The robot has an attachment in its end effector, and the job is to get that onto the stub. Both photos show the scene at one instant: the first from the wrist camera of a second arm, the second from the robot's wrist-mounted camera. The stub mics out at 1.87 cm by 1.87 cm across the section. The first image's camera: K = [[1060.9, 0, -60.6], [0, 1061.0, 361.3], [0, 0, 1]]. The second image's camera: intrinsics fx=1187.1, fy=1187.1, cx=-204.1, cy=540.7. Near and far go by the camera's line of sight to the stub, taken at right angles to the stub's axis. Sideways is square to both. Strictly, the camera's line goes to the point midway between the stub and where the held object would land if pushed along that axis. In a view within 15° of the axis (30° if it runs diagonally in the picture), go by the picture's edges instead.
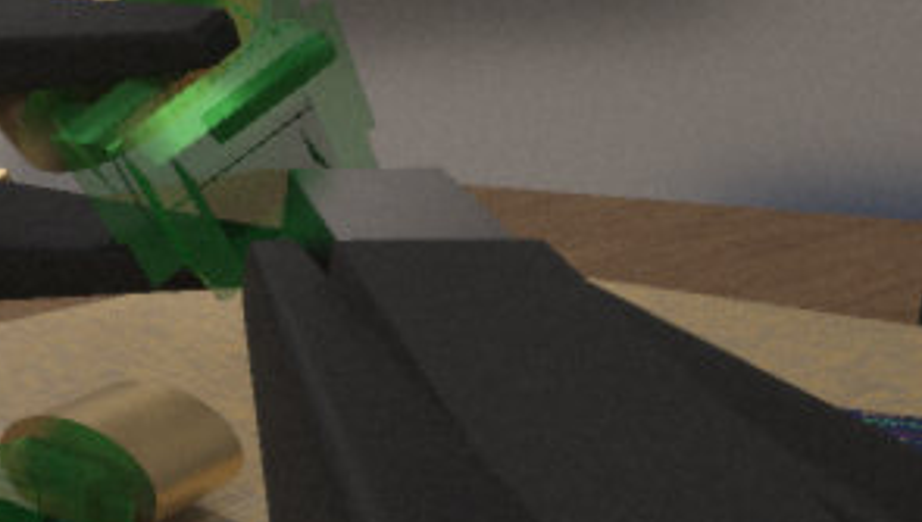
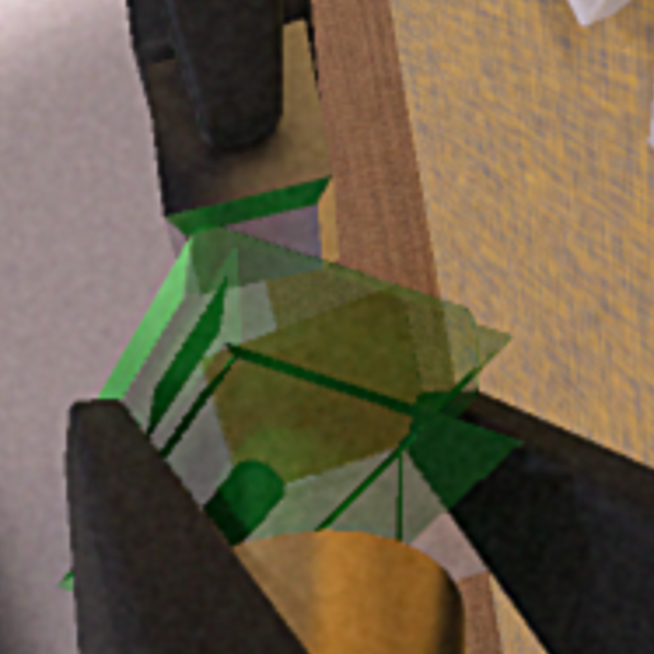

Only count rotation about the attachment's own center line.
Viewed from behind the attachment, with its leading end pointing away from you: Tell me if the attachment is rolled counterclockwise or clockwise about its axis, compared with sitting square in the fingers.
clockwise
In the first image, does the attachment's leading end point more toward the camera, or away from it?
toward
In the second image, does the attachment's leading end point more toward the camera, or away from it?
away
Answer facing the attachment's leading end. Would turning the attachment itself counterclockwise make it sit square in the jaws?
no
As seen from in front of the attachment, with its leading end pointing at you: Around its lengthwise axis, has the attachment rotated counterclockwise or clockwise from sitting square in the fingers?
counterclockwise
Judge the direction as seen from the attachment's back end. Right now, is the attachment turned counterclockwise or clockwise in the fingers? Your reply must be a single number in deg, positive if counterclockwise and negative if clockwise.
-13
